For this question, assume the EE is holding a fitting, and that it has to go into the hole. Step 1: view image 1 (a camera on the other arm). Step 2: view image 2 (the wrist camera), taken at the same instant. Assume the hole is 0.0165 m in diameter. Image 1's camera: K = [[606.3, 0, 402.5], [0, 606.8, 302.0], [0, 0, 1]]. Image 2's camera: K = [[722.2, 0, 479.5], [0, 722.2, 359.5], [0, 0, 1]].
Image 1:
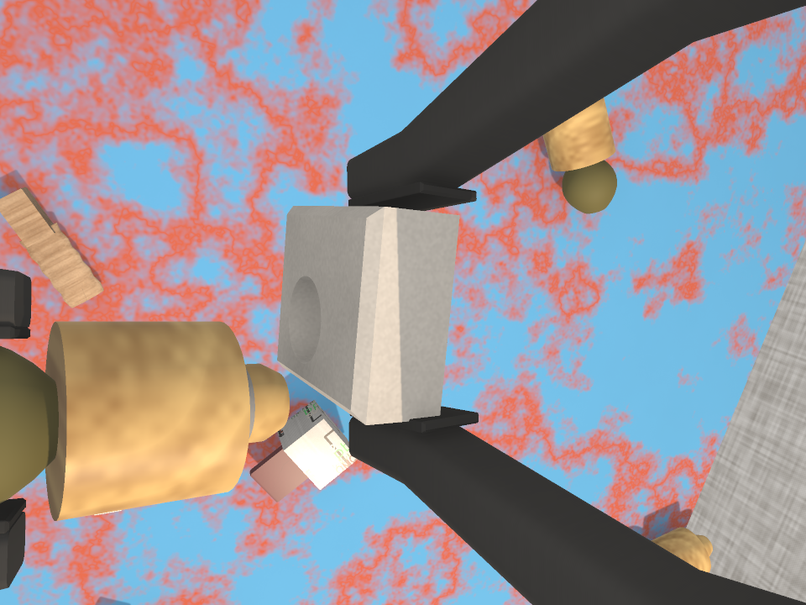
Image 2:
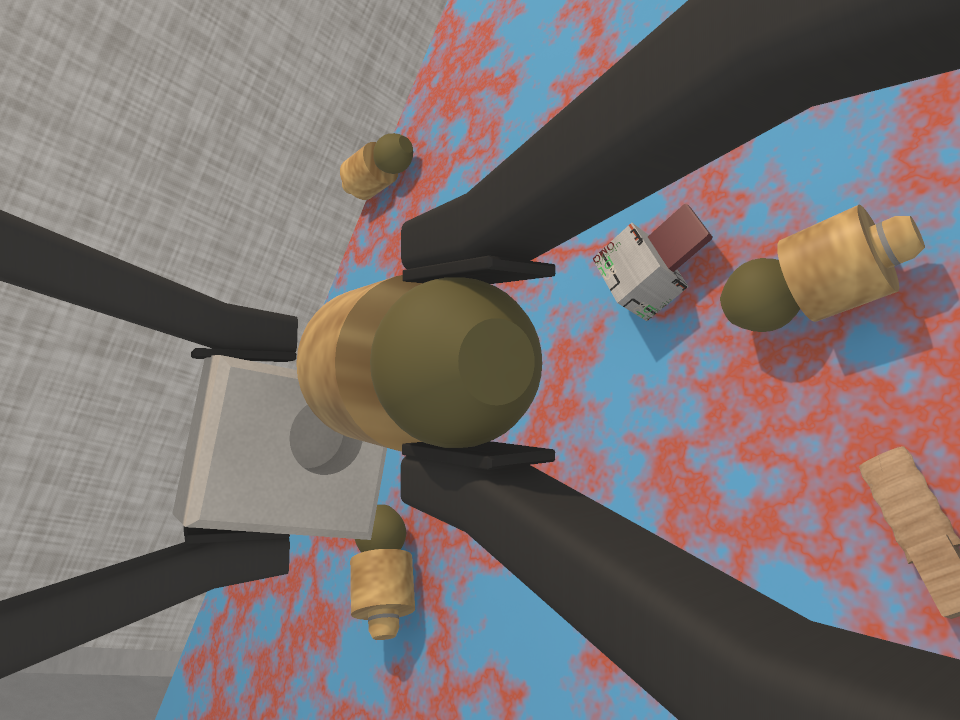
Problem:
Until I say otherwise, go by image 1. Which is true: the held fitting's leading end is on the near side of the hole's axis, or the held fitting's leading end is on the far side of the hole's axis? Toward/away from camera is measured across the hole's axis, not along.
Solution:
far side
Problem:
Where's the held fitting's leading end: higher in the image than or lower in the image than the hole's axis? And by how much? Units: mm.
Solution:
lower, 15.2 mm
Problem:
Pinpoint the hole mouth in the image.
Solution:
[303, 319]
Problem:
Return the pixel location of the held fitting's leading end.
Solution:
[277, 400]
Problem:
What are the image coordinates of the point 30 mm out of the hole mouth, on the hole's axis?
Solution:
[131, 318]
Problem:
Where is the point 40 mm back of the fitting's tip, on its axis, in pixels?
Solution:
[34, 420]
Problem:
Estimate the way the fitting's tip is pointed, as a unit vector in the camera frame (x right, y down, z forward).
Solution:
[0.81, 0.02, 0.58]
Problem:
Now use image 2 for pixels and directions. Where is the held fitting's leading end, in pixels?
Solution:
[355, 364]
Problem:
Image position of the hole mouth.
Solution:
[327, 436]
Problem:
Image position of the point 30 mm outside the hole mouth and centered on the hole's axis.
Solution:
[387, 450]
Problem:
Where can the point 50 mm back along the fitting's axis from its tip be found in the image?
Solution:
[455, 362]
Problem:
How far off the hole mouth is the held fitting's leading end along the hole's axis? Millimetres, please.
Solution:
3.4 mm
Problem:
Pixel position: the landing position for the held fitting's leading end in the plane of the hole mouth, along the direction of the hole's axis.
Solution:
[349, 364]
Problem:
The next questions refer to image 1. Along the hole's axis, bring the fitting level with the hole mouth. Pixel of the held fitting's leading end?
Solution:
[294, 399]
